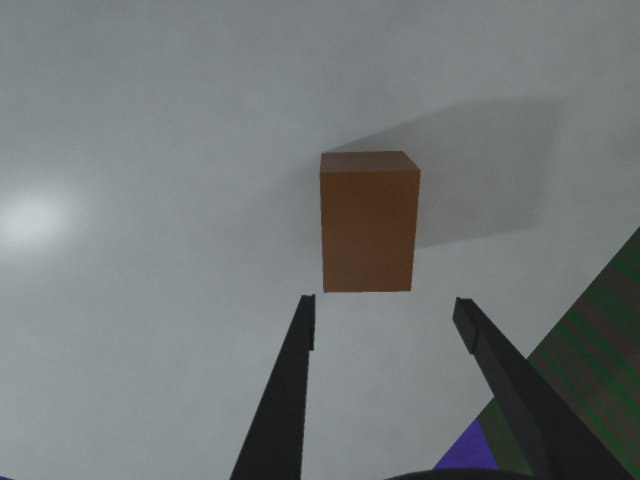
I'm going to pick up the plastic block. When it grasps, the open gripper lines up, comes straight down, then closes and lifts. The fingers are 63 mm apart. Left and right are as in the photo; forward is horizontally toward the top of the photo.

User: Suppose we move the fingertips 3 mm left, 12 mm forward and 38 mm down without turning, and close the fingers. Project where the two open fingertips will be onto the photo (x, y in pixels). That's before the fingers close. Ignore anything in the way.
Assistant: (311, 246) and (429, 248)

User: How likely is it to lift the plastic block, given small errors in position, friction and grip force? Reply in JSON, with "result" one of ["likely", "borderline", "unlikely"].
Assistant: {"result": "unlikely"}

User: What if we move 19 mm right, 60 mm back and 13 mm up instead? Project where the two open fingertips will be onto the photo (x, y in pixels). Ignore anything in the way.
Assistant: (353, 423) and (482, 426)

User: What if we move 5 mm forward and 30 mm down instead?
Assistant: (317, 265) and (437, 267)
